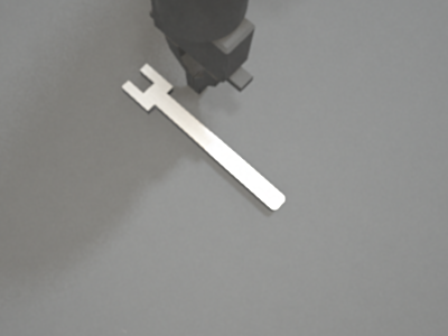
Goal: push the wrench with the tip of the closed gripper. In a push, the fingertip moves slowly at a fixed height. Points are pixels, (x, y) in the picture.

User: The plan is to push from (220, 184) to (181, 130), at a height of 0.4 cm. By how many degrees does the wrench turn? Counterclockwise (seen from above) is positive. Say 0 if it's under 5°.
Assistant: 0
